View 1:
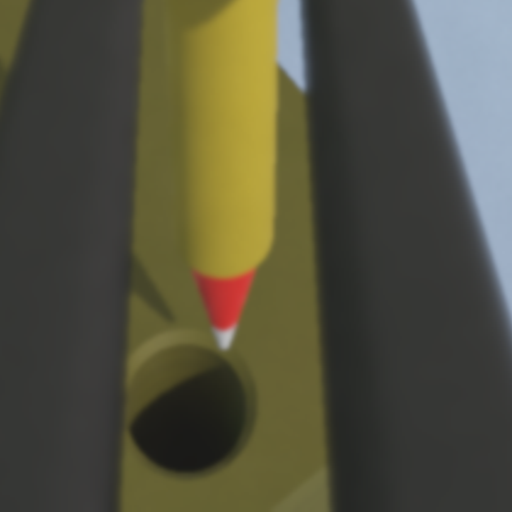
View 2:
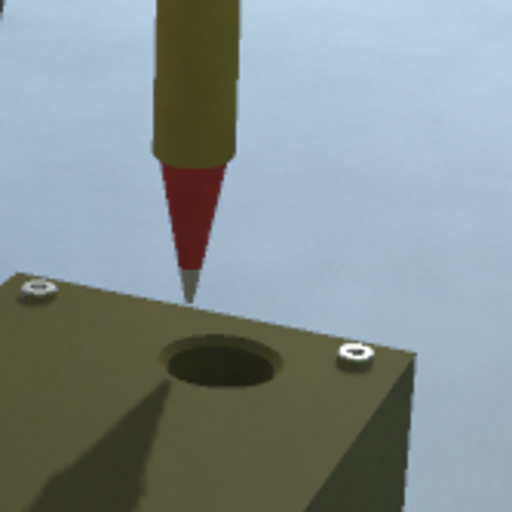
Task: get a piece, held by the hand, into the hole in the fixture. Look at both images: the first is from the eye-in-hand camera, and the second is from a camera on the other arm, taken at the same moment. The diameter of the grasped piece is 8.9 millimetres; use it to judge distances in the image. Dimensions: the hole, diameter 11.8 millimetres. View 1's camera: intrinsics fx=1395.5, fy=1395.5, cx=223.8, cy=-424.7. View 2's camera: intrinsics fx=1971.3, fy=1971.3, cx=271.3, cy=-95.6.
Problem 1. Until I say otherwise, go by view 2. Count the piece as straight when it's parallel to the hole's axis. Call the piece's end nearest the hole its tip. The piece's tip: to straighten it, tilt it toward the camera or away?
Toward, by 4°.
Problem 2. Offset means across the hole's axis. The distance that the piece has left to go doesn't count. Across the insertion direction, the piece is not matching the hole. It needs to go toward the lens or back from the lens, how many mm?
Toward the lens, 1.4 mm.
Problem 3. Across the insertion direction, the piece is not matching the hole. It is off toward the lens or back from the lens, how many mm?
Back from the lens, 1.4 mm.
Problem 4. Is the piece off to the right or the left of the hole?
It's off to the left.
